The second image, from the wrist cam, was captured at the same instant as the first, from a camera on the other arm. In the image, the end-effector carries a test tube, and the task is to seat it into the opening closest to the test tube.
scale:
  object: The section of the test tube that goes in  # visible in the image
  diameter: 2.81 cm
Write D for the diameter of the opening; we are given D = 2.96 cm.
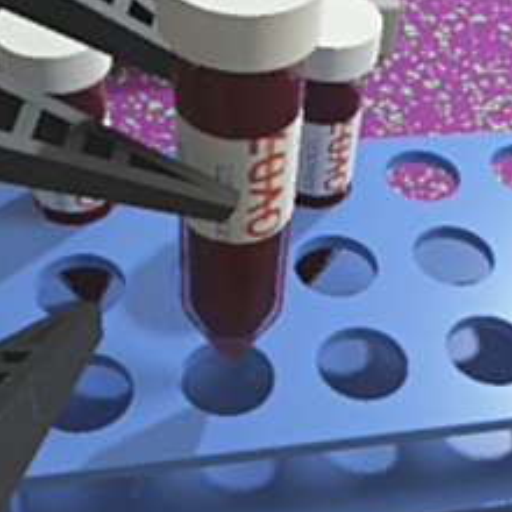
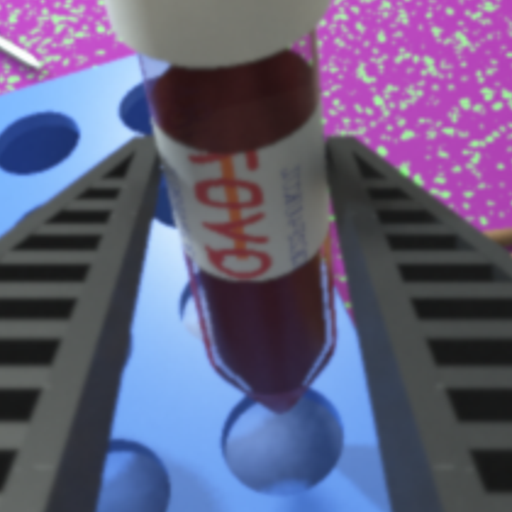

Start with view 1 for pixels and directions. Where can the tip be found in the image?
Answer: (231, 351)
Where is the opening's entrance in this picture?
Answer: (227, 376)
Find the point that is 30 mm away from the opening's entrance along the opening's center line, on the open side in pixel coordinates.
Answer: (228, 313)
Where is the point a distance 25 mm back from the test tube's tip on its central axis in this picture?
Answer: (232, 297)
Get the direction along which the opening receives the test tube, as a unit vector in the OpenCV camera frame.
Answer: [-0.09, 0.65, 0.75]
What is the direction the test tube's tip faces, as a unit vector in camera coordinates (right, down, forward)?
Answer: [-0.10, 0.62, 0.78]
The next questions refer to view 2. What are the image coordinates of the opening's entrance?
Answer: (282, 436)
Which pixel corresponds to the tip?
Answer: (280, 400)
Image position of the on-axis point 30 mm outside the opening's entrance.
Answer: (266, 368)
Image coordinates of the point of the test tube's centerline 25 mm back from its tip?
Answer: (270, 337)
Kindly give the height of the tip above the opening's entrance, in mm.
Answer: 14.4
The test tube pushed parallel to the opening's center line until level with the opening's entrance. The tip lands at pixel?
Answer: (287, 431)
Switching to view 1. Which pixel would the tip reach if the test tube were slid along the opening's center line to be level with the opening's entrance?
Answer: (230, 380)
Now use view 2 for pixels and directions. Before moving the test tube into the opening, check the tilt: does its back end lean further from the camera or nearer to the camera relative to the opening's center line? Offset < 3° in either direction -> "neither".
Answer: neither
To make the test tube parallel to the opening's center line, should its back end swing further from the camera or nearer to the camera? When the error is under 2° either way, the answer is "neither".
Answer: neither
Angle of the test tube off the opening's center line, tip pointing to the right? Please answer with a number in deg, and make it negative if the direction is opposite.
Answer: -2
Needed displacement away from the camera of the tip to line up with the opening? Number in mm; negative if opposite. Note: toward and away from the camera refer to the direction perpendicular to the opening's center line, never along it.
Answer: -1.0
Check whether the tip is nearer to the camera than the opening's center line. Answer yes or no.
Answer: No
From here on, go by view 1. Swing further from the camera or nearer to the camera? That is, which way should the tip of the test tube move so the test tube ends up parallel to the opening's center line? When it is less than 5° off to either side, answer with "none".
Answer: none
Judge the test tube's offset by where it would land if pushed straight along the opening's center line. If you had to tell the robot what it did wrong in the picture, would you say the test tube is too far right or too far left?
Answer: I'd say it's too far right.
